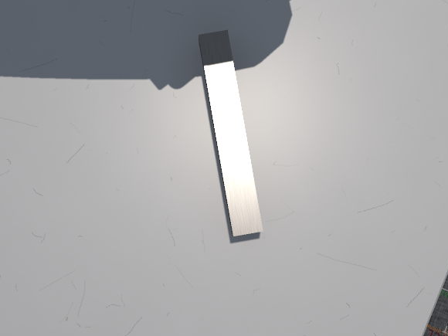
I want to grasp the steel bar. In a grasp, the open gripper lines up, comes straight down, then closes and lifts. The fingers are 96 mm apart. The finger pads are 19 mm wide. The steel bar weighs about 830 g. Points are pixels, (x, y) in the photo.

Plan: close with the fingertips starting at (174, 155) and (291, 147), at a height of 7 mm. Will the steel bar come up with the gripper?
Yes.
